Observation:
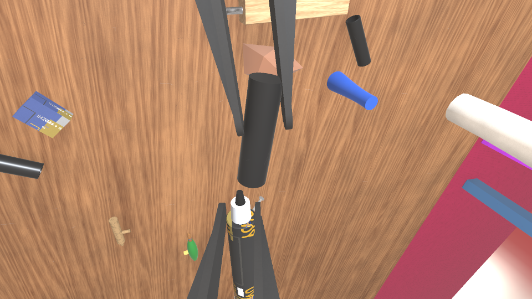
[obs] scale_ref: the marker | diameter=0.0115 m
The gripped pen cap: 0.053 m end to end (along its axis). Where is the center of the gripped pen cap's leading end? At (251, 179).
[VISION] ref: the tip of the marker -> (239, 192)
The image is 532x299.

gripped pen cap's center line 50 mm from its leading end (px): (265, 84)
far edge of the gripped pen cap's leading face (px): (250, 170)
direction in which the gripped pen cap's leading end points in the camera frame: [-0.15, 0.85, 0.50]
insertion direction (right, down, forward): [-0.01, 0.83, 0.56]
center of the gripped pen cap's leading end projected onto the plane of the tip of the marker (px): (251, 192)
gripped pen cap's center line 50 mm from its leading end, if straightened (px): (248, 85)
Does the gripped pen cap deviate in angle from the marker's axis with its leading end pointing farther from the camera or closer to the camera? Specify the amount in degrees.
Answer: closer, 3 degrees
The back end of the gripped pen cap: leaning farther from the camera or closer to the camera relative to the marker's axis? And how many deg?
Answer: farther, 3 degrees
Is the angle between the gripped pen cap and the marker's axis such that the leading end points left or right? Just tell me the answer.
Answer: left
